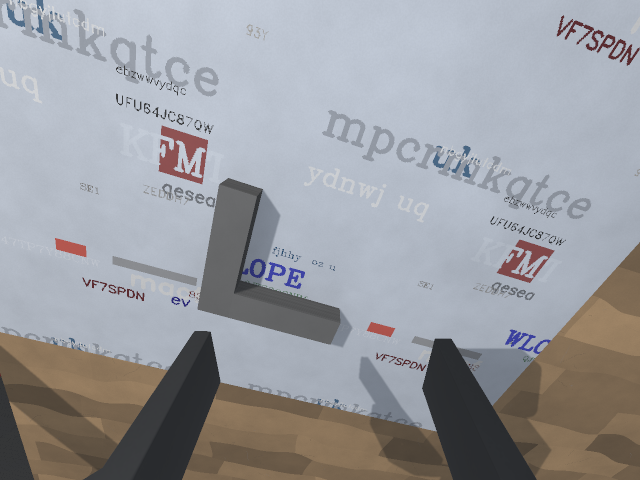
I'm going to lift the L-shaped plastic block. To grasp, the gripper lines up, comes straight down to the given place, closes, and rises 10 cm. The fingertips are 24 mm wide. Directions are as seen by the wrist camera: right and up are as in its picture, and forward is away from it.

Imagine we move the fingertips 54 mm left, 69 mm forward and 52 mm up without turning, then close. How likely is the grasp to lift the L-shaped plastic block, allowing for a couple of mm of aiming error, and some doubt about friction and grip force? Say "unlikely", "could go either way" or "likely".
unlikely
